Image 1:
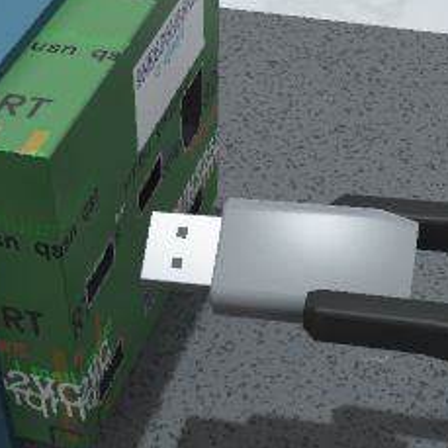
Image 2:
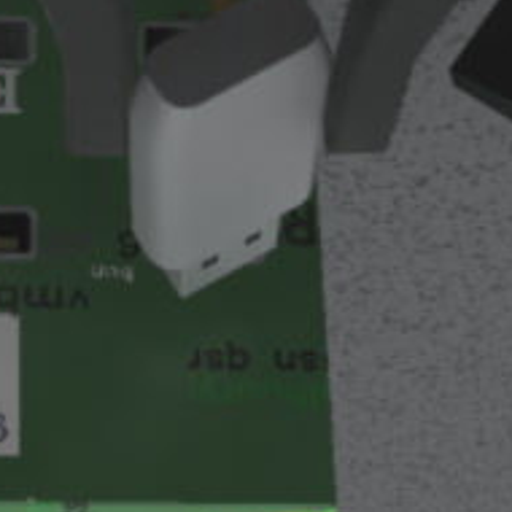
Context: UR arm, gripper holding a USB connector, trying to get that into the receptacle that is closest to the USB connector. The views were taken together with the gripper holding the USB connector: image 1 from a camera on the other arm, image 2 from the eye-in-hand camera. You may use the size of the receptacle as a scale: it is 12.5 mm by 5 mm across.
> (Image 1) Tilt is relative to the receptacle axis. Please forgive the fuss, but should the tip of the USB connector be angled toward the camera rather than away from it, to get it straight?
No
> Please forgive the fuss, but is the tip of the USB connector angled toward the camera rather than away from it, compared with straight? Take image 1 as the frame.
Yes
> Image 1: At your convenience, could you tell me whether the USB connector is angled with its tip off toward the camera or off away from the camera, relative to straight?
Toward
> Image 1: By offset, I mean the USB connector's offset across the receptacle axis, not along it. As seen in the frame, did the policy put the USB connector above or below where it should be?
Above
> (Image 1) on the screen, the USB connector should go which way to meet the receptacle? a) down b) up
a
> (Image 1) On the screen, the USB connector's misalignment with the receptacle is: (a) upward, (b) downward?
(a) upward
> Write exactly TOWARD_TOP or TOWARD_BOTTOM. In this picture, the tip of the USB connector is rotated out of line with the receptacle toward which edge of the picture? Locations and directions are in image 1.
TOWARD_BOTTOM
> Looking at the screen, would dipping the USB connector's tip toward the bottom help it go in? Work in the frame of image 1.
No
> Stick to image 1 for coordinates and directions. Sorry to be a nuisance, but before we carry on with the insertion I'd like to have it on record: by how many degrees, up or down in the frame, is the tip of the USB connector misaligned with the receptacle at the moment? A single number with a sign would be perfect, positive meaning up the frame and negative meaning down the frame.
-5°
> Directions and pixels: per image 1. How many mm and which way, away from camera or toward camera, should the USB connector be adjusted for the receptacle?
5 mm away from the camera.
